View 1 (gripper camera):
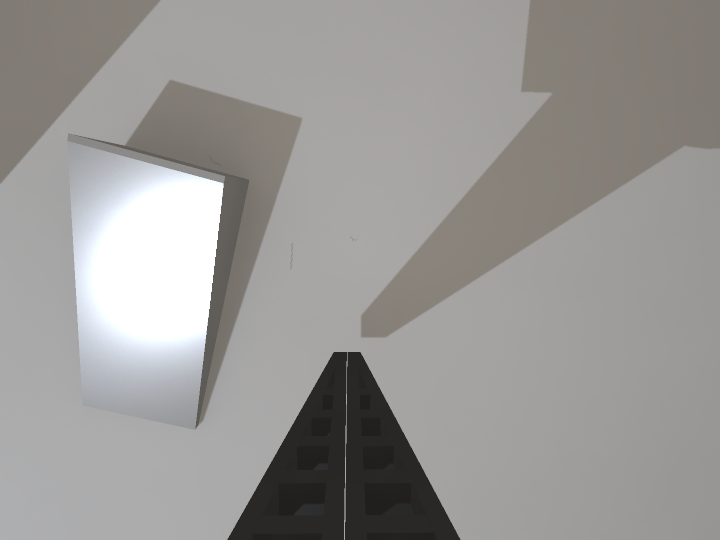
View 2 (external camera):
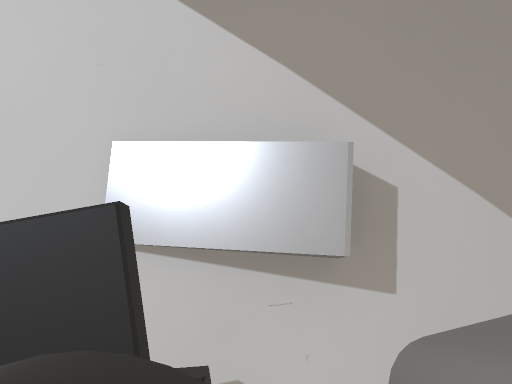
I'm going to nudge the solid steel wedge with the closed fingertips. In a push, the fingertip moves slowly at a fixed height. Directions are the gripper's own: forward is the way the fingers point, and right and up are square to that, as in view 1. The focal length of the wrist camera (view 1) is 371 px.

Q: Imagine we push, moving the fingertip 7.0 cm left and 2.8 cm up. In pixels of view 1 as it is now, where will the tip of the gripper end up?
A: (133, 281)

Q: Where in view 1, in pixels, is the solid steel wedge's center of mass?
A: (157, 267)

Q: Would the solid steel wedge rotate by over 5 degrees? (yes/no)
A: yes

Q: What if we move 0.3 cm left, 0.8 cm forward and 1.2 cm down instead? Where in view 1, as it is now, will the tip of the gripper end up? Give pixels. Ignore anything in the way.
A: (338, 383)

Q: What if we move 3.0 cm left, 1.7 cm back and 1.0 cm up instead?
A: (244, 355)
